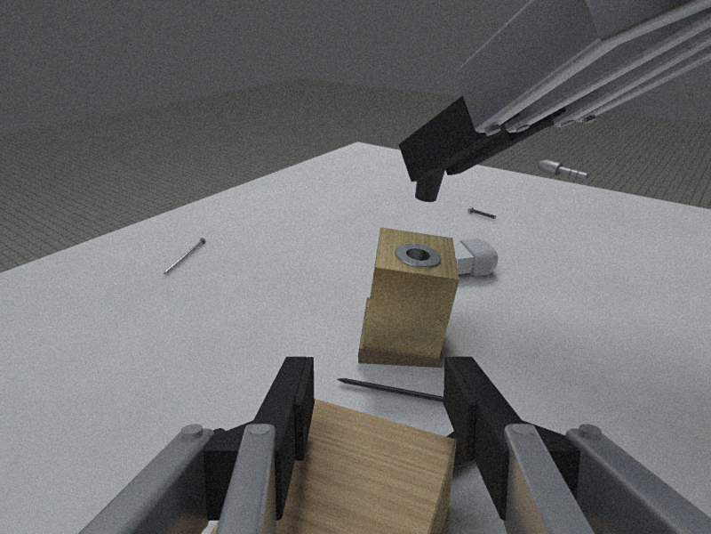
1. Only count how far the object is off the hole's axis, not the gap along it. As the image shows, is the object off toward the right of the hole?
No
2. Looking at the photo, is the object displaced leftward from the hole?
Yes
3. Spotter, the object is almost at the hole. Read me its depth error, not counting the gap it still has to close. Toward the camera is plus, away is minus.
+2.6 mm
